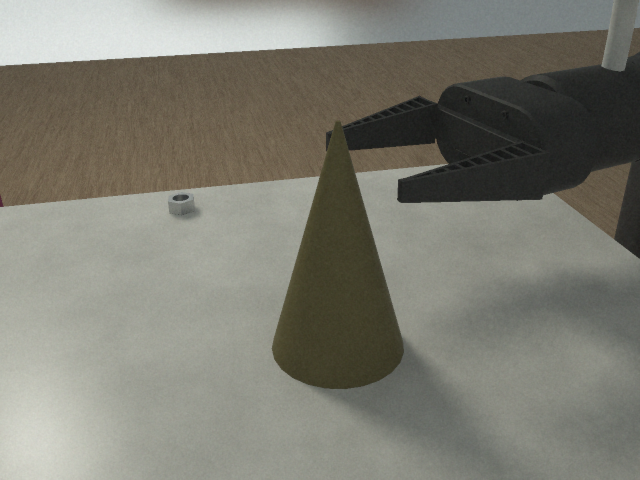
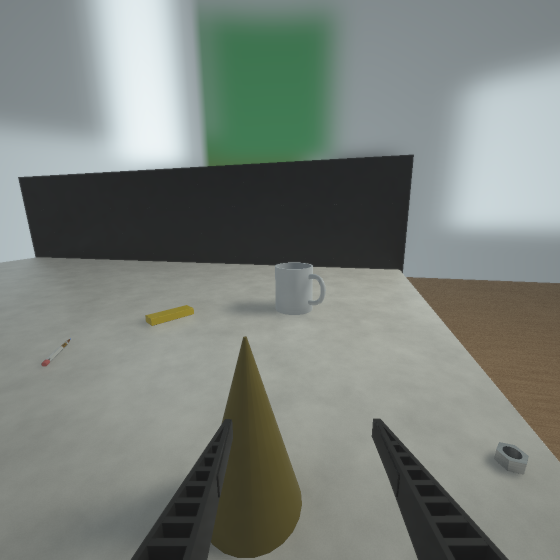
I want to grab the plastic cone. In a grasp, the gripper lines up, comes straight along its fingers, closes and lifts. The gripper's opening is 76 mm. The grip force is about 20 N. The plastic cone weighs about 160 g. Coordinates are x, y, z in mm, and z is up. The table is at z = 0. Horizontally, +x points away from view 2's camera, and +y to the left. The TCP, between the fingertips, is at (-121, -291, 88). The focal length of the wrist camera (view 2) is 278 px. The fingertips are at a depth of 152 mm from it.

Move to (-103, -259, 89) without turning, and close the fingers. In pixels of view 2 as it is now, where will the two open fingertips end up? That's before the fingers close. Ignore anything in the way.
(185, 404) and (310, 403)

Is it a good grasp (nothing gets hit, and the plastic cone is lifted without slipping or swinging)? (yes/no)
no

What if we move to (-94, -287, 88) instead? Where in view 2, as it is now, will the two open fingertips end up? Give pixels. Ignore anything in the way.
(233, 396) and (351, 395)

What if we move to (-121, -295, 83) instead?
(240, 436) and (378, 435)

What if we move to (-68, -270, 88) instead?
(215, 374) and (319, 373)

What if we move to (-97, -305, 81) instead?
(262, 409) and (382, 408)
